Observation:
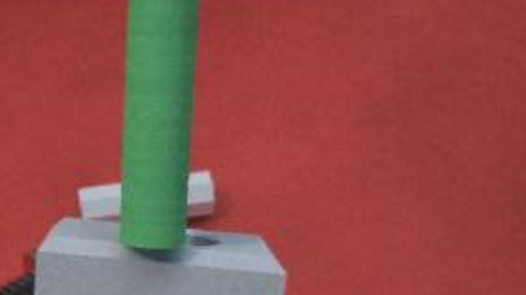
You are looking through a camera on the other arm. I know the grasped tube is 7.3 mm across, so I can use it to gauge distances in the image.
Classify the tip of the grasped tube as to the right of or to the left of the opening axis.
left
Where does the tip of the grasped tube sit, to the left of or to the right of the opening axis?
left
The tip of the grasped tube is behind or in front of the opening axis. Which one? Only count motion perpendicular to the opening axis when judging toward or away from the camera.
in front
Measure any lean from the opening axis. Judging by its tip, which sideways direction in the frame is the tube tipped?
Right
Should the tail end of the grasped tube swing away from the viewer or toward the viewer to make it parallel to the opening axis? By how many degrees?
1 degree toward
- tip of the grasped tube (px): [152, 242]
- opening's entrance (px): [188, 238]
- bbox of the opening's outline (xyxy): [156, 231, 219, 245]
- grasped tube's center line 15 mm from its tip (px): [158, 103]
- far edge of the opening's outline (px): [187, 232]
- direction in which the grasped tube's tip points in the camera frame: [-0.04, 0.97, 0.25]
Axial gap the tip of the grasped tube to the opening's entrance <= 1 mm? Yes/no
yes
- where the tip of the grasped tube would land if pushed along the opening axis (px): [151, 245]
